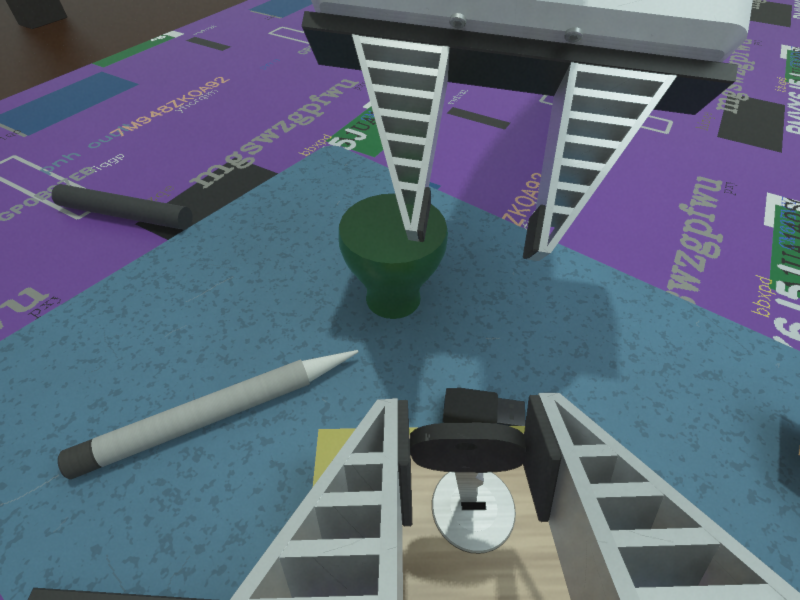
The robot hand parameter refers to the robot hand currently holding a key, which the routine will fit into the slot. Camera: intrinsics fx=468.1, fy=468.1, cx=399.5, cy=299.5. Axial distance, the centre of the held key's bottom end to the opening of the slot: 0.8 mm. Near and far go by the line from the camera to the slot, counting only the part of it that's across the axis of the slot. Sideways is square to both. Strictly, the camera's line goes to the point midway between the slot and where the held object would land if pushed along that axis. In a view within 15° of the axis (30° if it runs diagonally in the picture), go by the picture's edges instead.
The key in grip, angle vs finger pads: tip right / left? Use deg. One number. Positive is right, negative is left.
+6
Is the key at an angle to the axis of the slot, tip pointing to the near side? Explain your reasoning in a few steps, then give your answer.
Tip at [472, 498]
50 mm back along its center line: [465, 433]
If it were straight, that would be at [507, 403]
The difference has a component of 41.8 px to the near side
At about 5.0 px/mm, that's 41.8 / 5.0 = 8.4 mm
Its back end leans asin(8.4 / 50) = 10° that way, so its tip points to the far side
=> No
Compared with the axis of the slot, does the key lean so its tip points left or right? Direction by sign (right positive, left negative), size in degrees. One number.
+5
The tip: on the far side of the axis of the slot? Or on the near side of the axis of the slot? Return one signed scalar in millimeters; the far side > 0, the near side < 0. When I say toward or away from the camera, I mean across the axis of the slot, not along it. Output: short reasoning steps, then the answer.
Tip at [472, 498], slot at [473, 506]
Gap along the axis ≈ 0.8 mm
Pushed straight in, it lands at [472, 499]
Its miss has a component of 5.5 px to the far side
Scale that way ≈ 3.81 px/mm
Offset = 5.5 / 3.81 = 1.4 mm
=> +1.4
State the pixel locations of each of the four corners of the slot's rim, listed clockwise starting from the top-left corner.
[460, 502], [485, 501], [486, 510], [461, 510]
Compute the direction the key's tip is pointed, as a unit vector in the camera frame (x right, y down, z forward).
[0.15, 0.57, 0.81]
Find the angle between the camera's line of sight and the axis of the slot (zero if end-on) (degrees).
20 degrees
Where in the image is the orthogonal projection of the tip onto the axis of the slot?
[474, 505]
